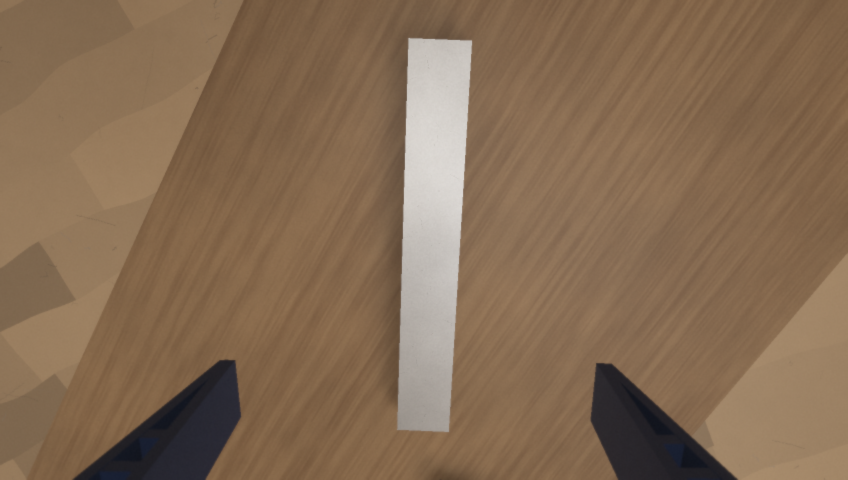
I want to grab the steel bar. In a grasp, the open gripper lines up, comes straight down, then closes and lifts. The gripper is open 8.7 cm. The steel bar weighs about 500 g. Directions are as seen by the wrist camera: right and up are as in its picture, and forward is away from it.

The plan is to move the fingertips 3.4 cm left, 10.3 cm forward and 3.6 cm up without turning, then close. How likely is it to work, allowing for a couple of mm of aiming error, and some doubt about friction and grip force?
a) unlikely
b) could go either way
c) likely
a

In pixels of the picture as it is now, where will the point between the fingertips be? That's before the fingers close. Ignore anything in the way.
[342, 242]

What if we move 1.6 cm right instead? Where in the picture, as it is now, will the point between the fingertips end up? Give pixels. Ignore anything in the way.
[478, 390]

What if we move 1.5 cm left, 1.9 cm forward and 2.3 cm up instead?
[364, 290]

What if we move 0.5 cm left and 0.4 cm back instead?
[391, 394]

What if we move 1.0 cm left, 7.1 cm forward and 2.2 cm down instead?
[392, 394]
